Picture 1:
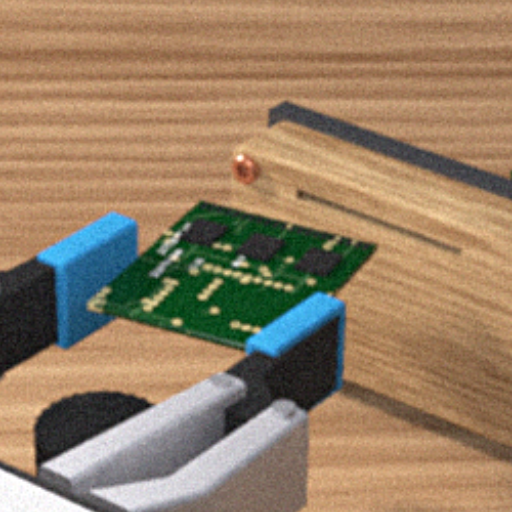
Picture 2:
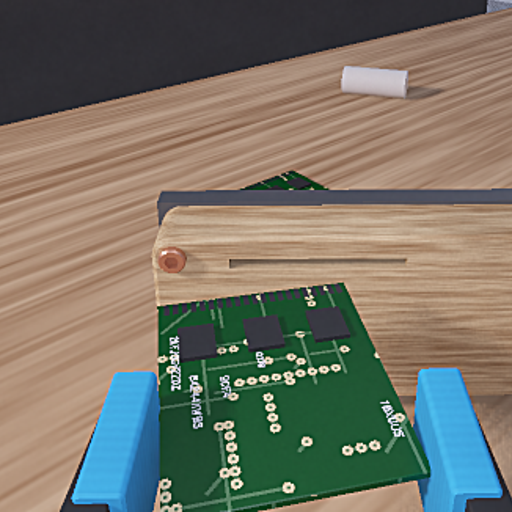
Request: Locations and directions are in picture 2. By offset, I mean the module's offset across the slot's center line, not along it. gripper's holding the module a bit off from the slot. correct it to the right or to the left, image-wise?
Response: to the right
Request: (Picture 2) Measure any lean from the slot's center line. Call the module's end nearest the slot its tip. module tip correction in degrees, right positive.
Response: 11.2
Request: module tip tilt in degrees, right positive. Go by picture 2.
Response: -11.2
